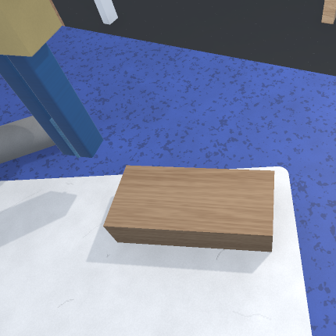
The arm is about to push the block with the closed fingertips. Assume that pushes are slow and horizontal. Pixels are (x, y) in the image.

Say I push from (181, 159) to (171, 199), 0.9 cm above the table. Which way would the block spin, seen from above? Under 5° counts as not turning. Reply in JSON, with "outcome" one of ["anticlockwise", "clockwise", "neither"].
{"outcome": "anticlockwise"}
